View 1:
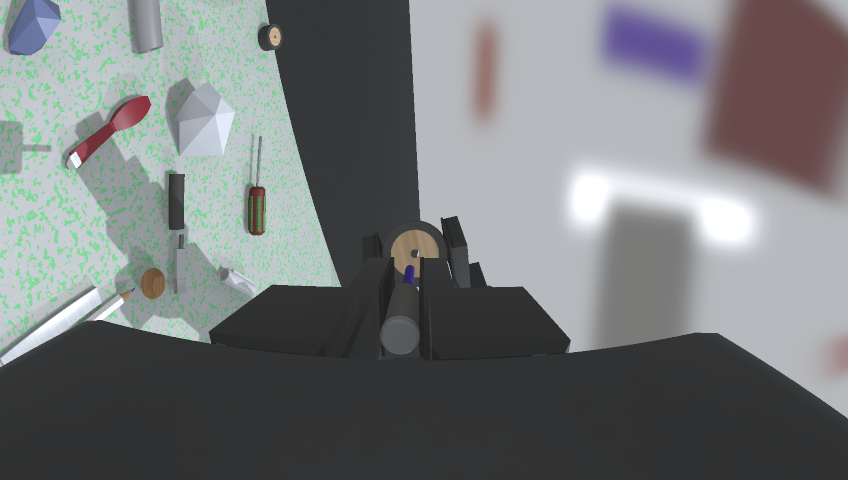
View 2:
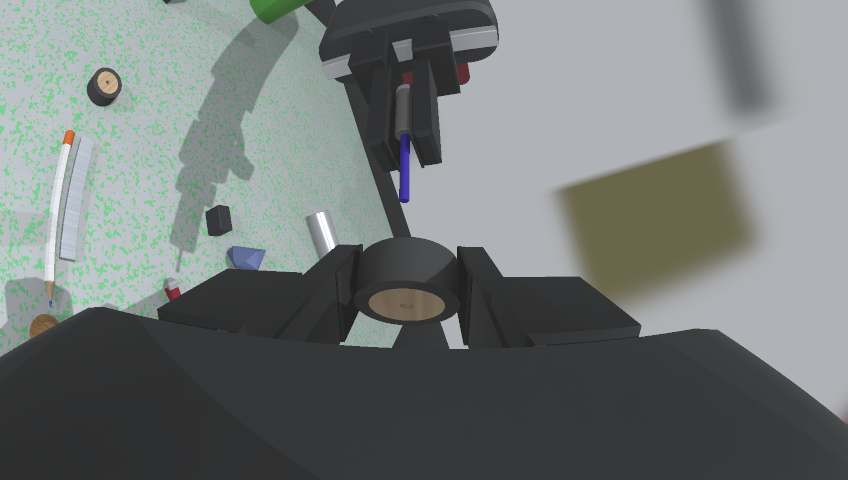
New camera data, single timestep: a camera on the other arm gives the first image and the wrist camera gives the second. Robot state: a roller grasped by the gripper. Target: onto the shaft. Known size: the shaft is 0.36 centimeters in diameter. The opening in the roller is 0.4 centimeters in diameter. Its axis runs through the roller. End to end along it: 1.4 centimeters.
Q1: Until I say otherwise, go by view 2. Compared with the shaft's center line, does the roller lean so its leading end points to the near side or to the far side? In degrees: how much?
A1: 11° to the far side

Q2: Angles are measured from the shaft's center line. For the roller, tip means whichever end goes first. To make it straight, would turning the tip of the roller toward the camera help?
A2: Yes

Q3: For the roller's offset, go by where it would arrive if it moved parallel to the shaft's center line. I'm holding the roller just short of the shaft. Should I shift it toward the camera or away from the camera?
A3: I should shift it toward the camera.

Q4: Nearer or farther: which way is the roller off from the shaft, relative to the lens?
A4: Farther

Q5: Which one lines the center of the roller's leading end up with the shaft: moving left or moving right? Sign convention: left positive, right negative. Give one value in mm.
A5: +1.5

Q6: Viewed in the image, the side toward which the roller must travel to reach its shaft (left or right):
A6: Left

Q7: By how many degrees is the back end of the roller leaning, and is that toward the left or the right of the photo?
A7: 3°, toward the left.

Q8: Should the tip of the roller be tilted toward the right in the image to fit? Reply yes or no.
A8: no
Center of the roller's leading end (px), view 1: (414, 253)
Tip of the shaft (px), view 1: (410, 269)
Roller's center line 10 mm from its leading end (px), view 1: (415, 253)
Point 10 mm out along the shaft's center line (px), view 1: (411, 262)
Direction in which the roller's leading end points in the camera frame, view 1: [0.00, -0.02, -1.00]
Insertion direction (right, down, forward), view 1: [0.00, 0.18, -0.98]
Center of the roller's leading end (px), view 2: (408, 264)
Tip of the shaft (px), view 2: (404, 200)
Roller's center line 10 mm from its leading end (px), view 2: (407, 293)
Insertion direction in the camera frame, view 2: [-0.02, -0.91, 0.42]
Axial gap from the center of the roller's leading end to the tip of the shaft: 22.9 mm
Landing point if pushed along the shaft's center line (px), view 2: (408, 202)
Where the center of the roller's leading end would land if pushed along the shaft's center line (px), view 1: (413, 266)

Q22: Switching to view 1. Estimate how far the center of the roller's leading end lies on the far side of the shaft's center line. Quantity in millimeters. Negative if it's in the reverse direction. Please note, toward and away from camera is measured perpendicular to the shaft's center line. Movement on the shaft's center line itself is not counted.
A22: -1.3

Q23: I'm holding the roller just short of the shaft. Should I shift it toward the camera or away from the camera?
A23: I should shift it away from the camera.
